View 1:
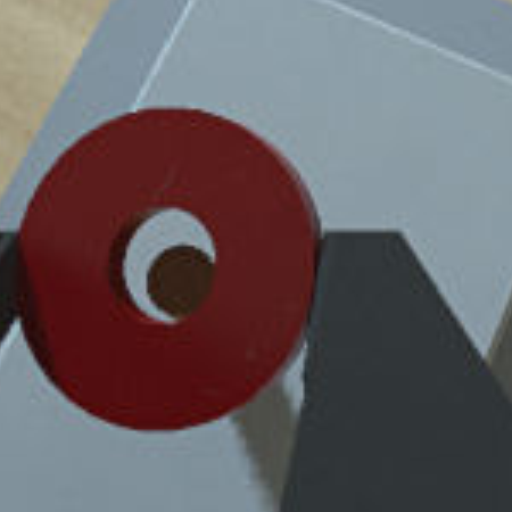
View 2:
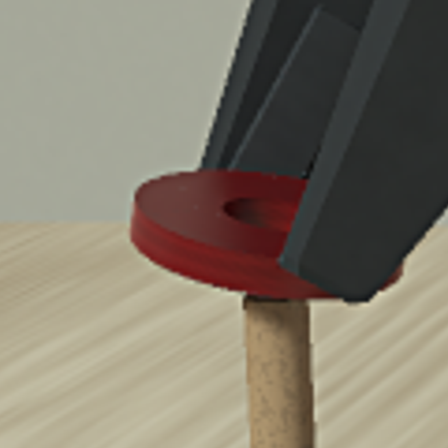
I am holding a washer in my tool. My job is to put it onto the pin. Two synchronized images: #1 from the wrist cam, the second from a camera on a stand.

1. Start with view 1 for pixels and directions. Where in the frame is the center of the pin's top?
(181, 280)

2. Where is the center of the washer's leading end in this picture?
(177, 265)

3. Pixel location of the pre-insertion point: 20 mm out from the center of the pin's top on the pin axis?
(145, 248)

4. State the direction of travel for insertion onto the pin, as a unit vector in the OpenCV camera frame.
[0.00, 0.36, 0.93]

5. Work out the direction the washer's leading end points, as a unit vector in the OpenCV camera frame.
[0.18, 0.21, 0.96]

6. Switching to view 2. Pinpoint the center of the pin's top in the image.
(275, 296)

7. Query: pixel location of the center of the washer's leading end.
(266, 252)

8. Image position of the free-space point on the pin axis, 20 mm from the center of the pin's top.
(266, 115)

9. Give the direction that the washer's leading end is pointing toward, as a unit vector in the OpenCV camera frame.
[-0.15, 0.96, 0.23]

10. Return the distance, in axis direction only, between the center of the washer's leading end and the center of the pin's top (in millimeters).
4.8

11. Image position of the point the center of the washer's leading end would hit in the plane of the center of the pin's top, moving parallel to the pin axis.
(268, 296)

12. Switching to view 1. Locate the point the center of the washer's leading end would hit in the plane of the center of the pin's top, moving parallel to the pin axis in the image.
(184, 272)

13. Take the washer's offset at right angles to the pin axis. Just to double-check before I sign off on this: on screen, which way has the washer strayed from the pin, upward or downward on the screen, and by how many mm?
Upward, 0.8 mm

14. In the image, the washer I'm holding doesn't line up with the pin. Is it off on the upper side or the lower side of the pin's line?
upper

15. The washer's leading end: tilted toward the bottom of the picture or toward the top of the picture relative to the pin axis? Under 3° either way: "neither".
up

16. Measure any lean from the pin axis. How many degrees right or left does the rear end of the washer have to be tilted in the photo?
11° right.

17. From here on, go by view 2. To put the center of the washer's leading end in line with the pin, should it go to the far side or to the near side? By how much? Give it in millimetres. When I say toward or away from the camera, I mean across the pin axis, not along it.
0.1 mm to the near side

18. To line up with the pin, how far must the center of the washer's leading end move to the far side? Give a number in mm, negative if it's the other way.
-0.1
